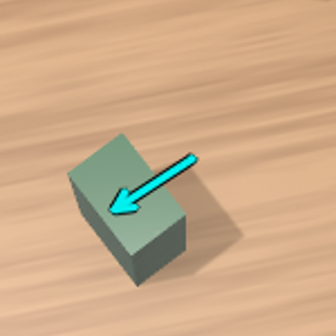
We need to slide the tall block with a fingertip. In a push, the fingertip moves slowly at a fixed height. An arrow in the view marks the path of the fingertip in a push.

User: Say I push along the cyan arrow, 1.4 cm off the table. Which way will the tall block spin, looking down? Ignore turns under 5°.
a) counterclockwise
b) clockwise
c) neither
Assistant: a

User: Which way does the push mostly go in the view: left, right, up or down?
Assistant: left

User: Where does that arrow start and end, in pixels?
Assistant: From [192, 158] to [114, 209]
